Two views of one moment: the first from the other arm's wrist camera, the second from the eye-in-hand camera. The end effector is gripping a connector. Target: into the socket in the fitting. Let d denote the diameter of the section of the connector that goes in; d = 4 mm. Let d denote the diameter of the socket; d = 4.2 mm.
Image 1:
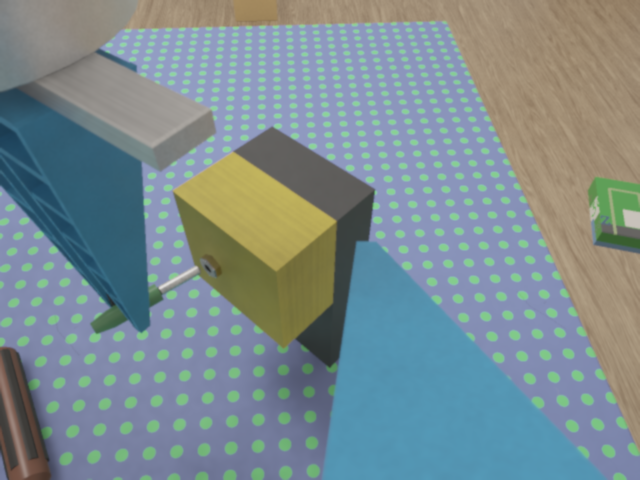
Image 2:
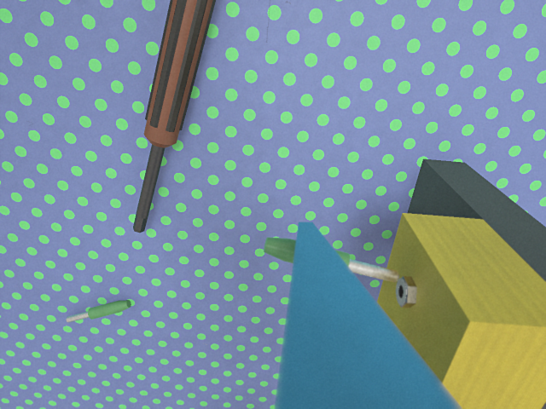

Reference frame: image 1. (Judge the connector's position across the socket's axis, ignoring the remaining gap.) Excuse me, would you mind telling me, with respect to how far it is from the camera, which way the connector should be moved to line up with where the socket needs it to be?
Nearer the camera

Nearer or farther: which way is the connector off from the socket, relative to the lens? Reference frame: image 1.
Farther

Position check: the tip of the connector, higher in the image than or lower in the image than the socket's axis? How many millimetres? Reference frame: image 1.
1.9 mm higher

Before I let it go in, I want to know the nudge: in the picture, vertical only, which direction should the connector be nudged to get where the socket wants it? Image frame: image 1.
Down

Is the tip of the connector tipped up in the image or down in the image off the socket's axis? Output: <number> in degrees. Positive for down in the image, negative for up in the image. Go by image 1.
7.7

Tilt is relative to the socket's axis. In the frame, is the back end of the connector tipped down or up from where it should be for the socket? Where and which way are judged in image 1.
up

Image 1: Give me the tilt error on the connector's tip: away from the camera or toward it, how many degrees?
Toward the camera, 7.0°

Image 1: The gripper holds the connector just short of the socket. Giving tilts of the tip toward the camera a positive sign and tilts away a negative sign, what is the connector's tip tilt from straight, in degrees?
+7.0°

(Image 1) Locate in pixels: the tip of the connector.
(199, 269)

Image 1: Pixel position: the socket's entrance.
(207, 268)

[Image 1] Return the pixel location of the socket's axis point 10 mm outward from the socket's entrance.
(188, 283)

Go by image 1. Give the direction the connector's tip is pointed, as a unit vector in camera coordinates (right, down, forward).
[0.80, -0.48, 0.38]

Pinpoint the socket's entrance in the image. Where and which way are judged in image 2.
(401, 291)

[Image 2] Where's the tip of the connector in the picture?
(396, 276)

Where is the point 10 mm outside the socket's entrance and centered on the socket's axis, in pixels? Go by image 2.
(371, 289)

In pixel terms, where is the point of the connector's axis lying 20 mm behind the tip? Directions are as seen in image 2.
(339, 262)

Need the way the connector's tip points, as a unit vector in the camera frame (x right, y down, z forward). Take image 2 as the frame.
[0.96, 0.25, 0.09]

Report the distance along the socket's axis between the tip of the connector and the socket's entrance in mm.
1.6 mm

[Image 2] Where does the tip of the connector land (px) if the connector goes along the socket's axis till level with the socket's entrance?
(401, 277)

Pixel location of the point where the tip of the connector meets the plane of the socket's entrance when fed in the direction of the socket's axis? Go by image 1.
(202, 266)
